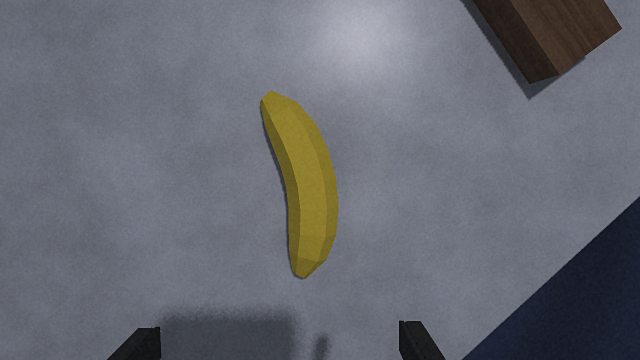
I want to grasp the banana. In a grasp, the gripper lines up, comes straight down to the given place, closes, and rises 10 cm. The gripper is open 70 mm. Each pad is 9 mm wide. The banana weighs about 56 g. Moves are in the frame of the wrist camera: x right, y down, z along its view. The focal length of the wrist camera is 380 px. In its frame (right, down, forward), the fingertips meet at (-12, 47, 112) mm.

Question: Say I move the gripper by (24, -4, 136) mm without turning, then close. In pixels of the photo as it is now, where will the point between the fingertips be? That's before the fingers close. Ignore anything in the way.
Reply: (338, 245)

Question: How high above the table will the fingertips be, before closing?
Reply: 6 mm

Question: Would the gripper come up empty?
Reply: No
